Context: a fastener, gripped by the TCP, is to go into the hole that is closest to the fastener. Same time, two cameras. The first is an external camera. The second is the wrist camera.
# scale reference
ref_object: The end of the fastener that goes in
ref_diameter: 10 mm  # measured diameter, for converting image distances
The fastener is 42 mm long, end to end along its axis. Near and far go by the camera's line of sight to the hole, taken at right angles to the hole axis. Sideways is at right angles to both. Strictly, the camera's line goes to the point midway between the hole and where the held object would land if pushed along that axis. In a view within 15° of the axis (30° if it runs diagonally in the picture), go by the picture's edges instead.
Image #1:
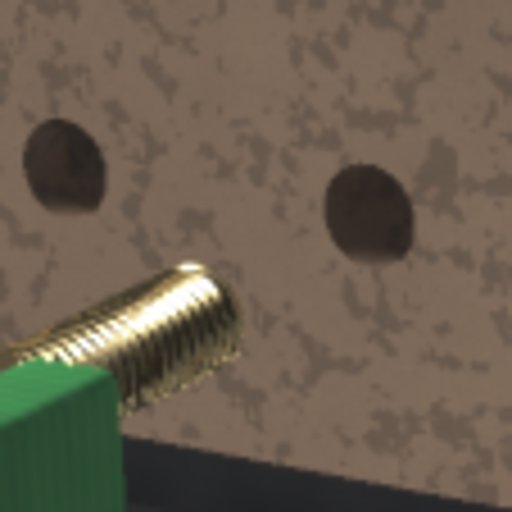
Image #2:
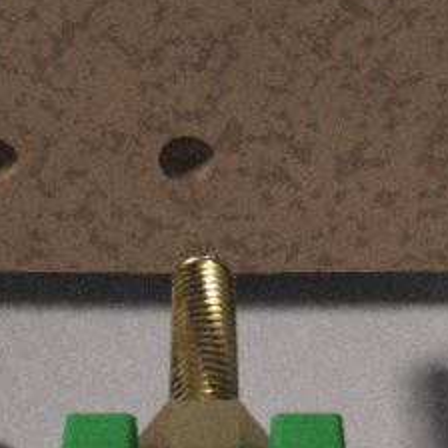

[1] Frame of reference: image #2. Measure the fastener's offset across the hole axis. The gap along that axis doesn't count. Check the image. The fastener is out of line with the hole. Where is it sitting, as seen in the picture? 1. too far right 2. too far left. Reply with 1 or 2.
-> 1
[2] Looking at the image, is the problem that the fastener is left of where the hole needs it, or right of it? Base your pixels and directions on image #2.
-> It's right of it.
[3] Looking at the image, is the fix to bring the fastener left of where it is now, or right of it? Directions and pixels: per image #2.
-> The fix is to bring it left.
